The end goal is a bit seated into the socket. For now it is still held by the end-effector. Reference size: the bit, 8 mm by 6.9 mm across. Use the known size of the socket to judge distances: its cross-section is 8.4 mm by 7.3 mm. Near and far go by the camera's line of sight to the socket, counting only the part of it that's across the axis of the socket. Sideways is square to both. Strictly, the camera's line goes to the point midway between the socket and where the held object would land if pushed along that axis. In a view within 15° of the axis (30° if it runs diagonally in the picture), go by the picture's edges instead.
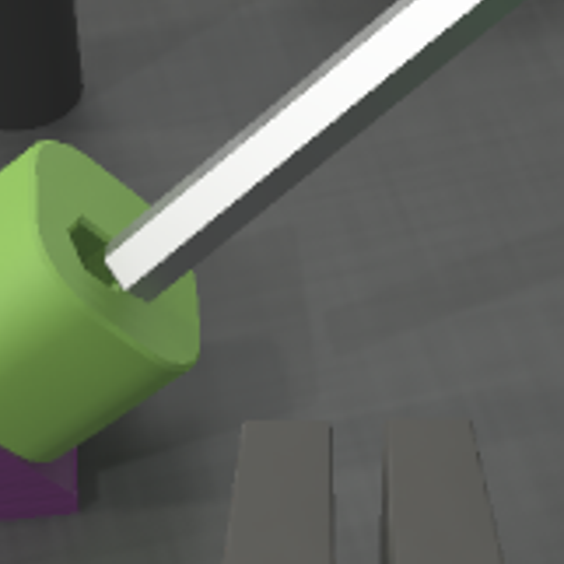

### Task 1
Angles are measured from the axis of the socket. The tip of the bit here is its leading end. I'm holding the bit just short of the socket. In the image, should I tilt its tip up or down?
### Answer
Up
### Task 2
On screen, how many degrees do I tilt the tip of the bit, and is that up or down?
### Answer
3°, up
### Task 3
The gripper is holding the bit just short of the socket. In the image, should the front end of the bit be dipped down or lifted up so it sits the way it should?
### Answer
up
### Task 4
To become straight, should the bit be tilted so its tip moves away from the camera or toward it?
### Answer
It should be tilted so its tip moves away from the camera.
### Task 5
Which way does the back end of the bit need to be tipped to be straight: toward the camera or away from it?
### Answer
The back end needs to be tipped toward the camera.
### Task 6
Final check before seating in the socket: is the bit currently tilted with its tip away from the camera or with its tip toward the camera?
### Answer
It is tilted with its tip 4° toward the camera.
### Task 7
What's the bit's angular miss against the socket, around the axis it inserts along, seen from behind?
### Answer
13 degrees counterclockwise
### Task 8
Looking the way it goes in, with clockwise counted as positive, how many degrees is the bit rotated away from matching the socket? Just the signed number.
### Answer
-13
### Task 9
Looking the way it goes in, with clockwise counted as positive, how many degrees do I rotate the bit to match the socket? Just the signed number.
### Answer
+13
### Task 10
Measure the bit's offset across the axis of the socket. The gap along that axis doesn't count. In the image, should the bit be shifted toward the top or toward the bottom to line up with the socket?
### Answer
Toward the top
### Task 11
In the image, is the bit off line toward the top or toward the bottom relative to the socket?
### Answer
Toward the bottom
